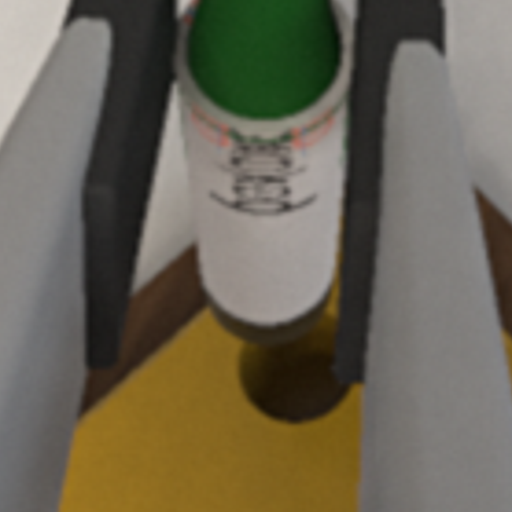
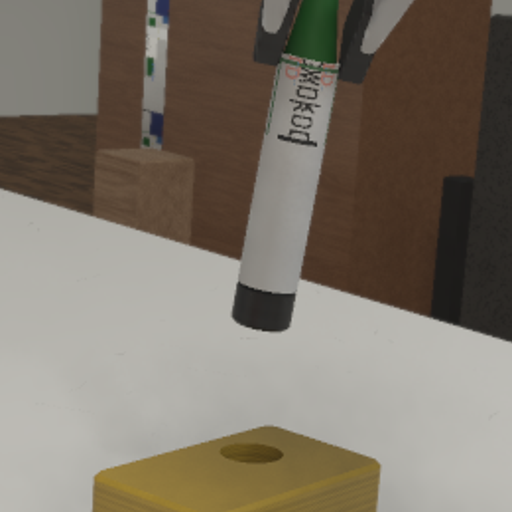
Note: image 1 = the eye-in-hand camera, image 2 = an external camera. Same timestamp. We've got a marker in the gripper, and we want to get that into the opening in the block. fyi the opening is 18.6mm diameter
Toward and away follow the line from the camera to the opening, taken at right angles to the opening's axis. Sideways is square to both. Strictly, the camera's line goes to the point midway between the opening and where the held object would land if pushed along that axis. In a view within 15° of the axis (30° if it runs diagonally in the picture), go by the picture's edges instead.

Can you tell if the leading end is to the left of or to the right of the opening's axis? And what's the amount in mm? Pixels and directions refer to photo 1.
Right, 1 mm

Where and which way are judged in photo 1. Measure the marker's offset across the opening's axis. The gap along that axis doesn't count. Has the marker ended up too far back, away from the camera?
Yes

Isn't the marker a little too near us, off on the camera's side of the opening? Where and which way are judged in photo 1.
No

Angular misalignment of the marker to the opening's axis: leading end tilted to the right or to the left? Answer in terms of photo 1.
Left

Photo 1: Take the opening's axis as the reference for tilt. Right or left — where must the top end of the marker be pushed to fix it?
It must be pushed to the left.

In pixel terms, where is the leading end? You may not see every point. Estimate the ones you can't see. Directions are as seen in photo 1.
x=268, y=284

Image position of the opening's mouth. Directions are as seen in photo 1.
x=297, y=363

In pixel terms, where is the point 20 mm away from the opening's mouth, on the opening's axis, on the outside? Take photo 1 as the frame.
x=283, y=330

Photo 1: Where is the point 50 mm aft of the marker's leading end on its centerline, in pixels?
x=266, y=152

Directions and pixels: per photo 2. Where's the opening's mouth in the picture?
x=251, y=453

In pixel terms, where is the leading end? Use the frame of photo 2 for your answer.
x=260, y=324

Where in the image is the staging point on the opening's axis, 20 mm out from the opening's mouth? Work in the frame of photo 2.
x=256, y=388

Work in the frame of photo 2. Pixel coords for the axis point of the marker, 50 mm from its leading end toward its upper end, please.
x=292, y=154

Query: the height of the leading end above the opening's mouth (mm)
39 mm

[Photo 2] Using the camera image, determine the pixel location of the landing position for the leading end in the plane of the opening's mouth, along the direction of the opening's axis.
x=251, y=451

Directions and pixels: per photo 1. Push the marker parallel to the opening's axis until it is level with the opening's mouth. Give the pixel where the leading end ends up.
x=297, y=355
